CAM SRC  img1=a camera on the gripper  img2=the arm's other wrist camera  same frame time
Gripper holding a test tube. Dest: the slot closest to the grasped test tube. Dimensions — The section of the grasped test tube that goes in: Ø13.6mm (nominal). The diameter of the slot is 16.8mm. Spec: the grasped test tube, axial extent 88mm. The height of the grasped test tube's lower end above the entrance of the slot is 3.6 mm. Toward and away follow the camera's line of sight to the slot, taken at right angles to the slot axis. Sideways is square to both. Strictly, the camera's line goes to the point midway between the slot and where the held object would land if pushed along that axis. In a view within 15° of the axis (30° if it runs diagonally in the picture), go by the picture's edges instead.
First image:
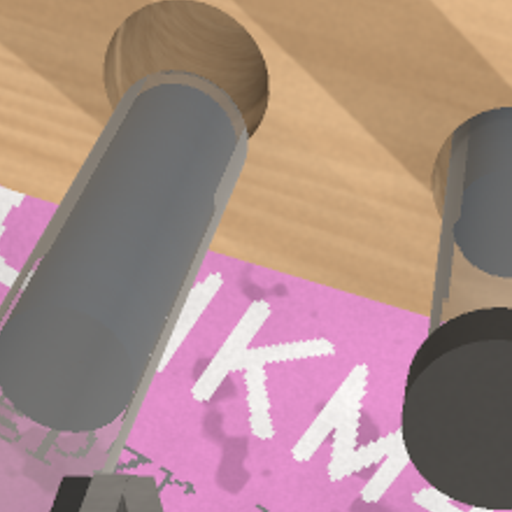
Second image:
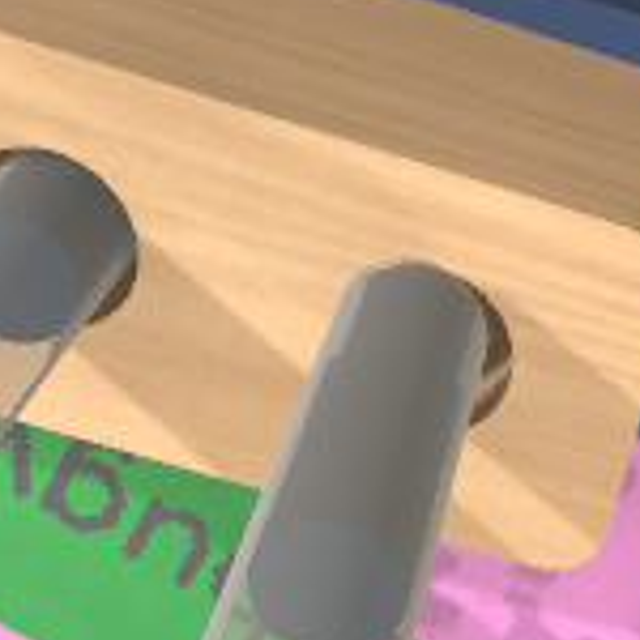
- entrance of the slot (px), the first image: (186, 82)
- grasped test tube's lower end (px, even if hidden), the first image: (182, 132)
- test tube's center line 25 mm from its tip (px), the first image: (128, 241)
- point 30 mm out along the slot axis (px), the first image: (134, 207)
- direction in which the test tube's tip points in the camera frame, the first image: [0.09, -0.60, 0.79]
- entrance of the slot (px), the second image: (422, 352)
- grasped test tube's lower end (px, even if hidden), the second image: (413, 327)
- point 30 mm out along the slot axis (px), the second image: (362, 500)
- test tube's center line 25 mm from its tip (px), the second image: (374, 447)
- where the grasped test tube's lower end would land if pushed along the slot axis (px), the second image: (419, 312)
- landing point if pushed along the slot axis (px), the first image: (188, 119)
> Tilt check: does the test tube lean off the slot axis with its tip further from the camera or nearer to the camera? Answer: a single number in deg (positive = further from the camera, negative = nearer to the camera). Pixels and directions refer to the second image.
+1
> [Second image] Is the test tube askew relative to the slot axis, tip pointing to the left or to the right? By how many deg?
2° left
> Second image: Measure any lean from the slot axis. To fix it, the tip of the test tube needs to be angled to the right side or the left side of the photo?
It needs to be angled to the right side.
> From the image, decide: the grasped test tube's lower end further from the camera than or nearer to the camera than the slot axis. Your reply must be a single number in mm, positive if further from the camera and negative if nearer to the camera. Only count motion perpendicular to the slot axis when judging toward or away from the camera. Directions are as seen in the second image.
-3.5
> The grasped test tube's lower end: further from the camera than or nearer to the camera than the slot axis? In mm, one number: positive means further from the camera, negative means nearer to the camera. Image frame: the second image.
-3.5
